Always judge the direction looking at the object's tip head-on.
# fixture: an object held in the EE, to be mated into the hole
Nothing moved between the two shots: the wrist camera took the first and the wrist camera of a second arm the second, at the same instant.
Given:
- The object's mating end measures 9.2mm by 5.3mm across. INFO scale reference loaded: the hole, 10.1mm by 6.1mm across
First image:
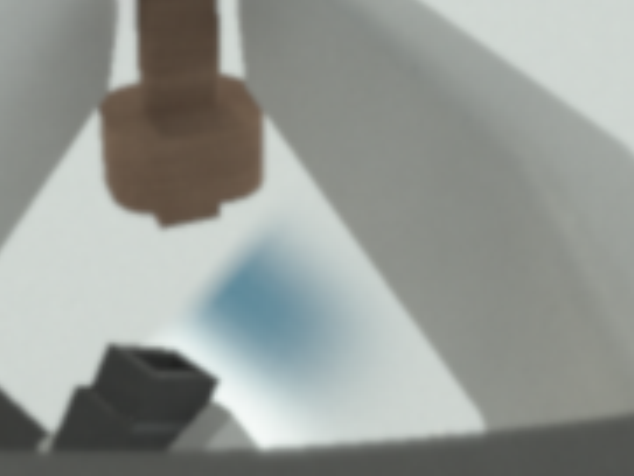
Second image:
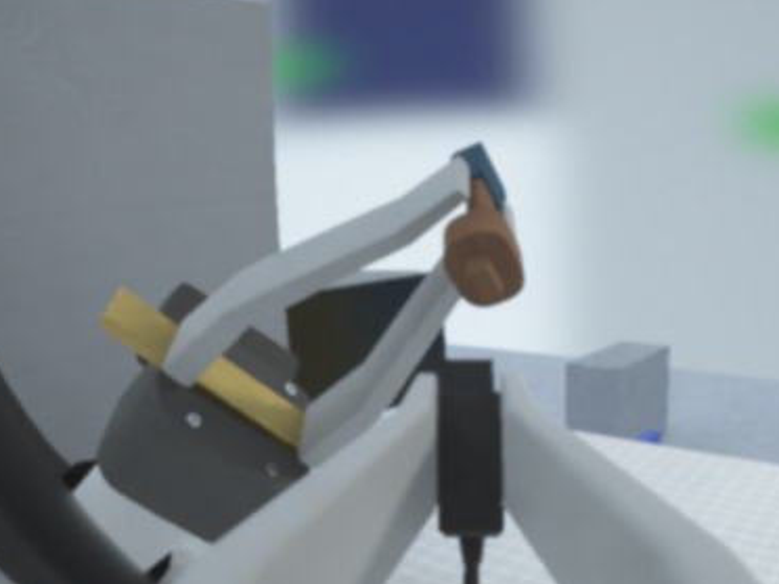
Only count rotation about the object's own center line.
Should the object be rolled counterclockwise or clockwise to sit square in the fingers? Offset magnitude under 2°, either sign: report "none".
counterclockwise
